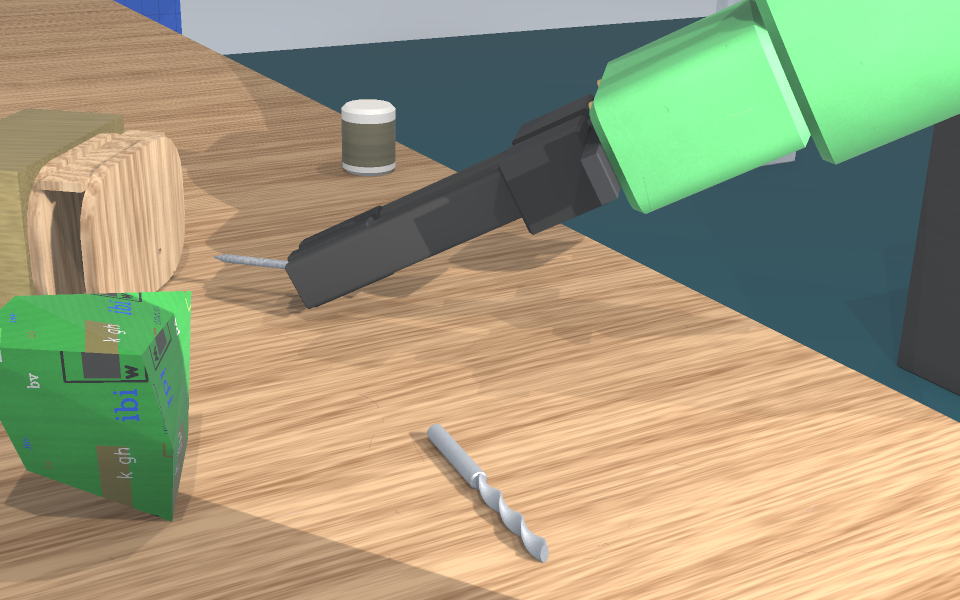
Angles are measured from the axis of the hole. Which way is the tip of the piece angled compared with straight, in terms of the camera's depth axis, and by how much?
Away from the camera, 4°
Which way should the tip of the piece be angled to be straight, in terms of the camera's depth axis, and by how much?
Toward the camera, 4°
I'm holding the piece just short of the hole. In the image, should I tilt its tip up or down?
Down
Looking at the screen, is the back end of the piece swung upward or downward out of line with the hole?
downward
